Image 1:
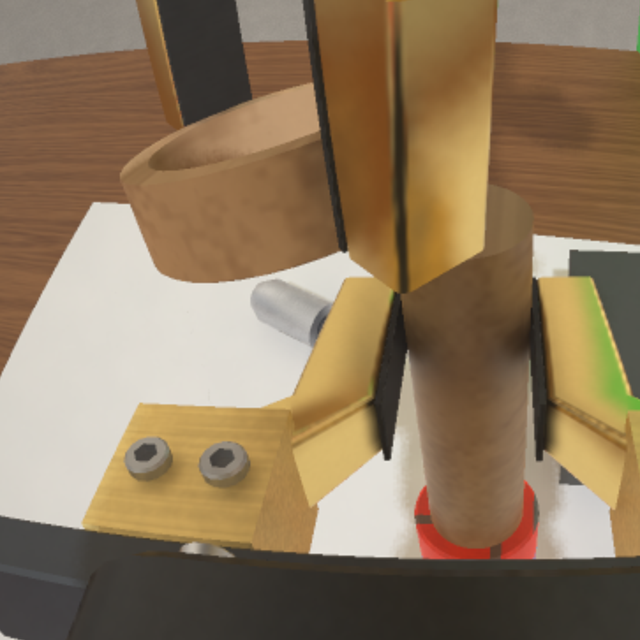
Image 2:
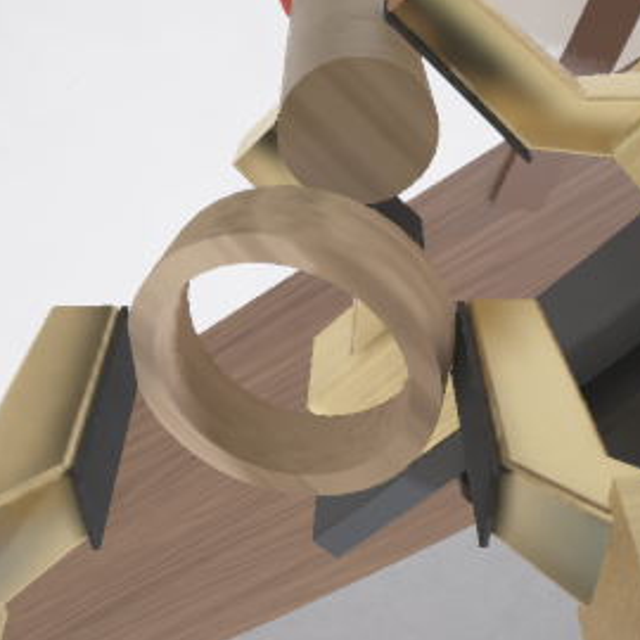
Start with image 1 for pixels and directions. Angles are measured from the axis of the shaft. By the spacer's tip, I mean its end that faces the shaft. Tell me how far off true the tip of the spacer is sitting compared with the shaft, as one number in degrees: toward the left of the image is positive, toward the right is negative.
-8°

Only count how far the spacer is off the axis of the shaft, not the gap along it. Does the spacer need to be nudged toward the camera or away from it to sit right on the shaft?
Away from it

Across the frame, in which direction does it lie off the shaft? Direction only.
left

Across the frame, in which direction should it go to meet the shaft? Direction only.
right

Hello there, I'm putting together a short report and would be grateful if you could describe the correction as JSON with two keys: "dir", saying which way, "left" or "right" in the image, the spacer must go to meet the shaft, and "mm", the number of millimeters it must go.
{"dir": "right", "mm": 18.0}

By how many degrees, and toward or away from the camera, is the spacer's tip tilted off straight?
12 degrees, toward the camera.
